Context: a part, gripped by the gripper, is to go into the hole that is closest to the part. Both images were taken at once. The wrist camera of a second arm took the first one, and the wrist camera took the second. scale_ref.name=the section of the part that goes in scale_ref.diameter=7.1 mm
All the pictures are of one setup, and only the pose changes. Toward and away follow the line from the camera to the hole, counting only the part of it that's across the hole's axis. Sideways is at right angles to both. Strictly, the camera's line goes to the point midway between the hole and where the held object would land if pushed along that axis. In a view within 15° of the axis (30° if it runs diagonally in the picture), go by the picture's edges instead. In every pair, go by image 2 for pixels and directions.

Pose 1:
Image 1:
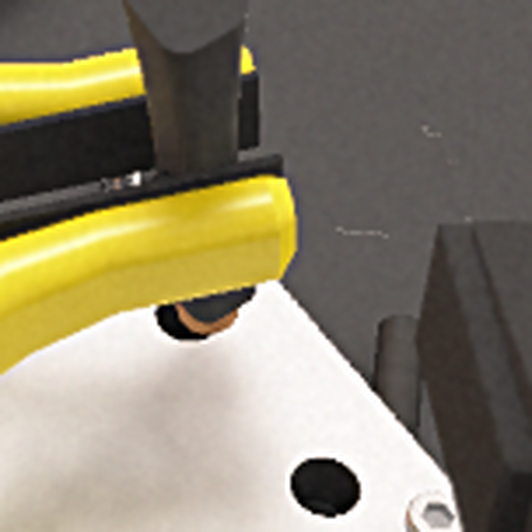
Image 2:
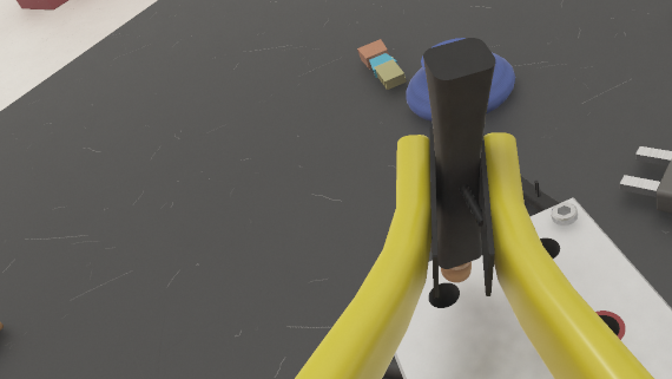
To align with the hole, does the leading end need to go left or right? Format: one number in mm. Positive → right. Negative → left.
-4.5

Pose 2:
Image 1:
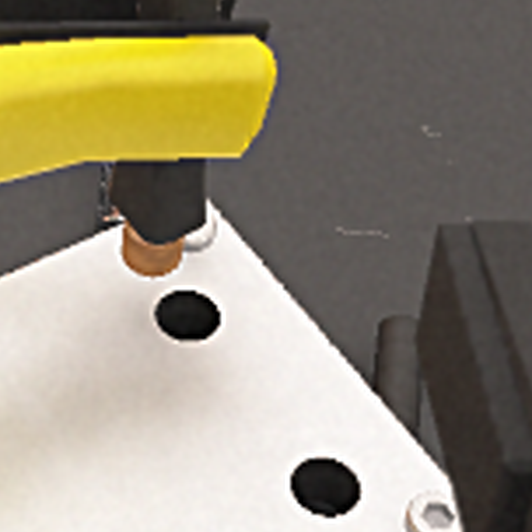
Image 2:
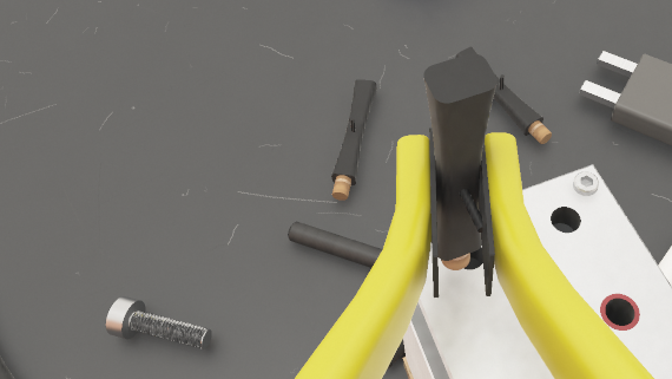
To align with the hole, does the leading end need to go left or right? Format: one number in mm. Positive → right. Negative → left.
3.4
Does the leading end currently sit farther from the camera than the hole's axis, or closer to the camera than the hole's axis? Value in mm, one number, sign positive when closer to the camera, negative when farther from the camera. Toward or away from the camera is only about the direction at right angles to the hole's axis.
4.3

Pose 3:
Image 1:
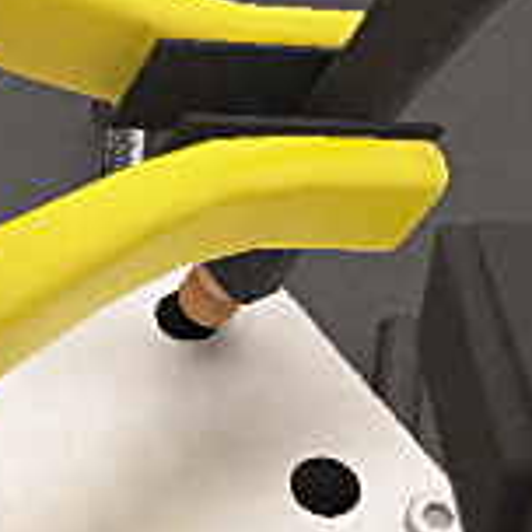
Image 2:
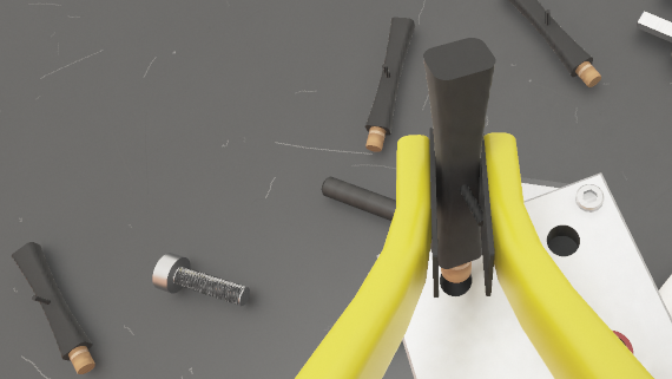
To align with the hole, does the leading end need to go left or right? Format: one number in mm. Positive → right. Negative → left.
-1.1
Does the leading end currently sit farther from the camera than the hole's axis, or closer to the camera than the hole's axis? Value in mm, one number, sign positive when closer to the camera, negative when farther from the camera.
-1.4

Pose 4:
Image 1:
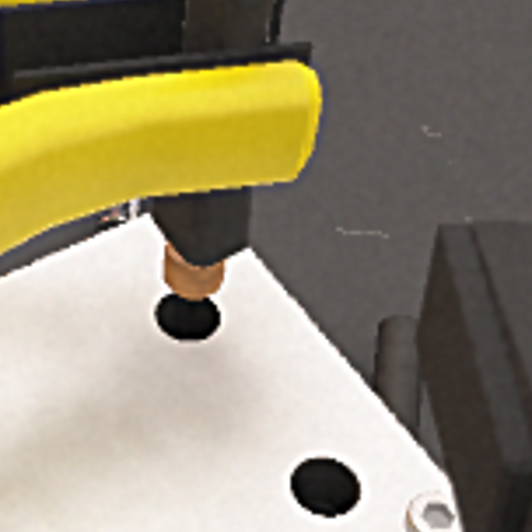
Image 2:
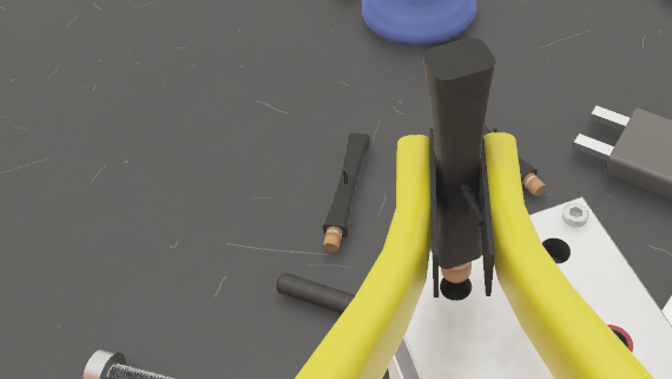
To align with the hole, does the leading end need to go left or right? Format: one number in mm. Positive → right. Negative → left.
0.0
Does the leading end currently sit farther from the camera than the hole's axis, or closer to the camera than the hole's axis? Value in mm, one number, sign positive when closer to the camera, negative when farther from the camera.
0.0

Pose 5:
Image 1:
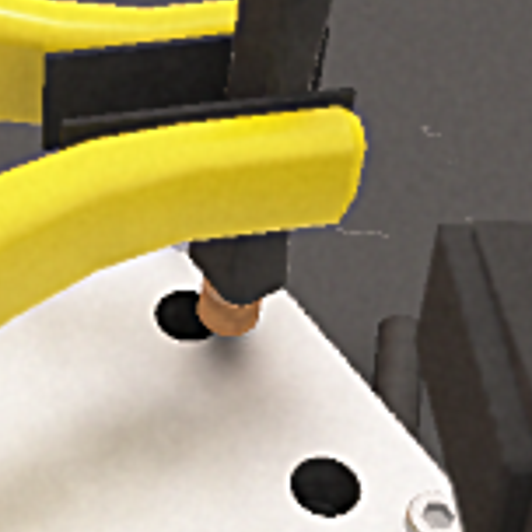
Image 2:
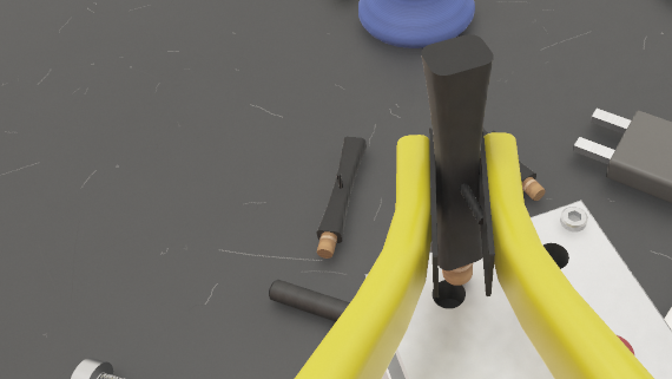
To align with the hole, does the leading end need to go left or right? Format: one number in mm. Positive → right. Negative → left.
-2.0
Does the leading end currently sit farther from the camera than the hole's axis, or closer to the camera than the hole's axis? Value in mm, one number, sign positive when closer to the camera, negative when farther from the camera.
-4.2

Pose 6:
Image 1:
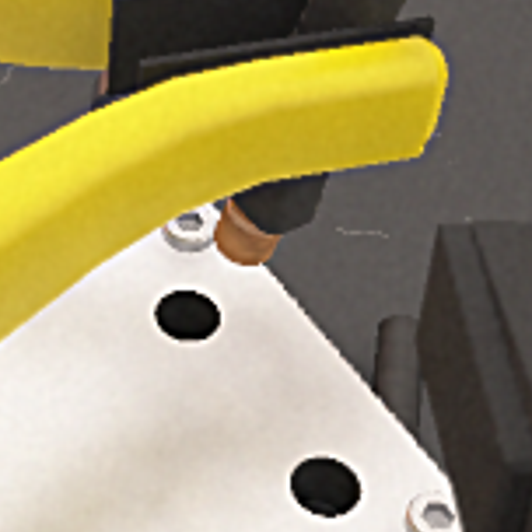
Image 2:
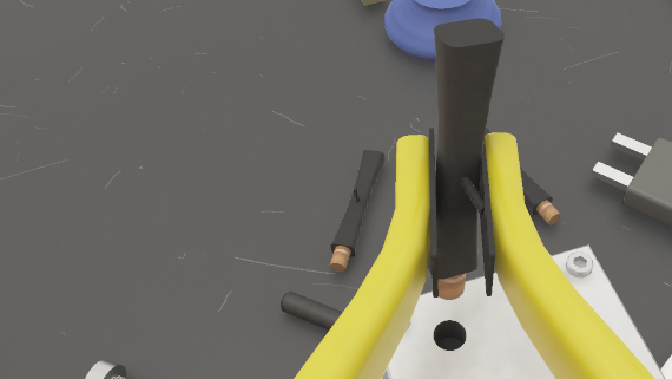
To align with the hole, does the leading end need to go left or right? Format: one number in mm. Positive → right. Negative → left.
0.3
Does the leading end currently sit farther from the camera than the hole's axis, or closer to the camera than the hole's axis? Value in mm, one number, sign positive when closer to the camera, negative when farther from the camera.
-5.5
